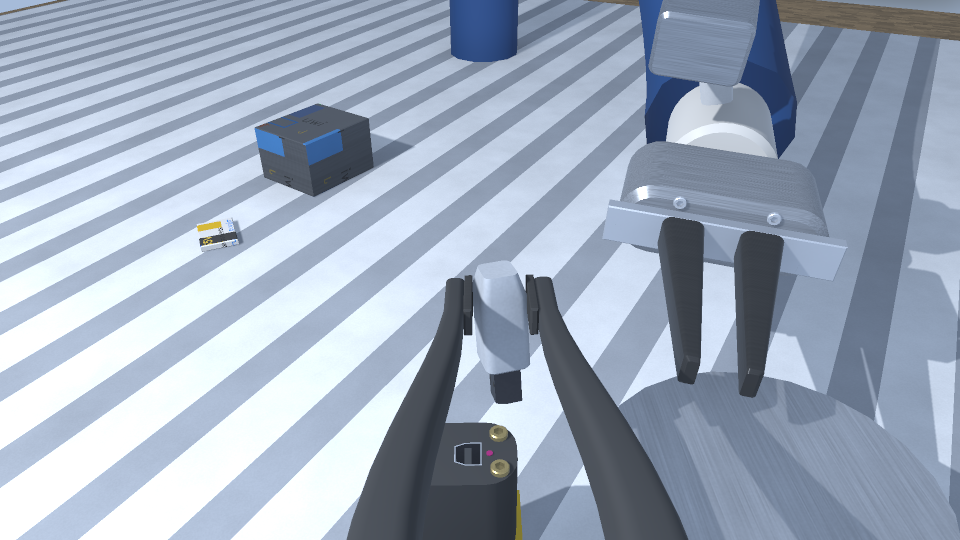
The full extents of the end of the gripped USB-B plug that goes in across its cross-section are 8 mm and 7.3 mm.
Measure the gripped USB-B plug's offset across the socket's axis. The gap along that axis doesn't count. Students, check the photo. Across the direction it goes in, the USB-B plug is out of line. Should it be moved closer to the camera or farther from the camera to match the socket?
Farther

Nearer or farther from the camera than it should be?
nearer

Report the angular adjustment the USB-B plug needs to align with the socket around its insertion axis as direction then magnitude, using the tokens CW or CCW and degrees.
CW 14

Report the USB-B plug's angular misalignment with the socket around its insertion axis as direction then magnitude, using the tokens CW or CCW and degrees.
CCW 14

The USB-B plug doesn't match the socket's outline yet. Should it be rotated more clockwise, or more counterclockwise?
It should be rotated more clockwise.

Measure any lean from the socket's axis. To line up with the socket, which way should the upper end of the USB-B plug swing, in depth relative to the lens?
Toward the lens

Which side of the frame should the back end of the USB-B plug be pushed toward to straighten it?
Right

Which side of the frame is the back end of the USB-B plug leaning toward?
Left

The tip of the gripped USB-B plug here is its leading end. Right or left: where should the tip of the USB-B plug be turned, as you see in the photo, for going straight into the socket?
left

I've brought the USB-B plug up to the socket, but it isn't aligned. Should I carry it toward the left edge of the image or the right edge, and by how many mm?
The left edge, 11.3 mm

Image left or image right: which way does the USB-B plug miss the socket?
Image right

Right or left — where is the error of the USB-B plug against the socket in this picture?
Right
